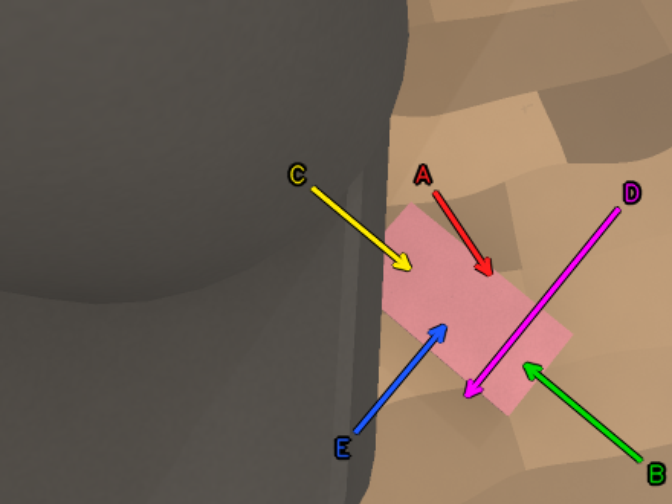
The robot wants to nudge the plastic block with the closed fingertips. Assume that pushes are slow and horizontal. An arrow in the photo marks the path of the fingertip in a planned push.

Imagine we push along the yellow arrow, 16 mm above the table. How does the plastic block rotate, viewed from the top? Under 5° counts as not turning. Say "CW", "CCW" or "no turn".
no turn
